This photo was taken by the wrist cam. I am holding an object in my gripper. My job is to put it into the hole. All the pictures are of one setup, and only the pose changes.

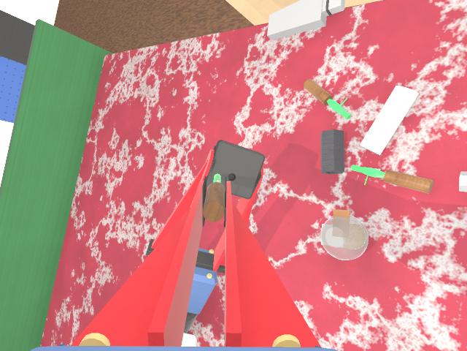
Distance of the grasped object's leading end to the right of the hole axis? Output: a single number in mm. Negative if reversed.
-10.9
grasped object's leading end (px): (217, 177)
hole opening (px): (232, 177)
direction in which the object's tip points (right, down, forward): [-0.02, -0.28, 0.96]

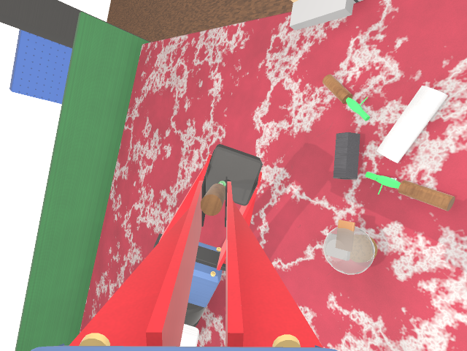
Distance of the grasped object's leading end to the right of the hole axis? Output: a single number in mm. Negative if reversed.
-3.5
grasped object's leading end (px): (222, 184)
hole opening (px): (227, 183)
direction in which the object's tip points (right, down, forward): [0.05, -0.14, 0.99]

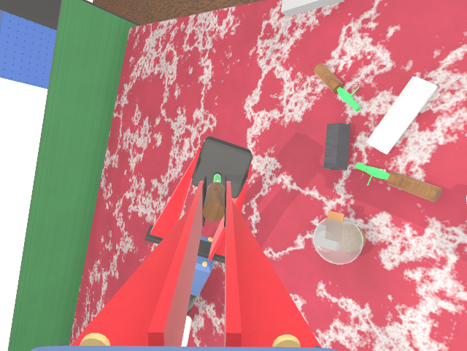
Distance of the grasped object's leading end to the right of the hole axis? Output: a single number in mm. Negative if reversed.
0.0
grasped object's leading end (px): (217, 177)
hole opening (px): (217, 176)
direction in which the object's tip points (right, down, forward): [-0.02, -0.28, 0.96]
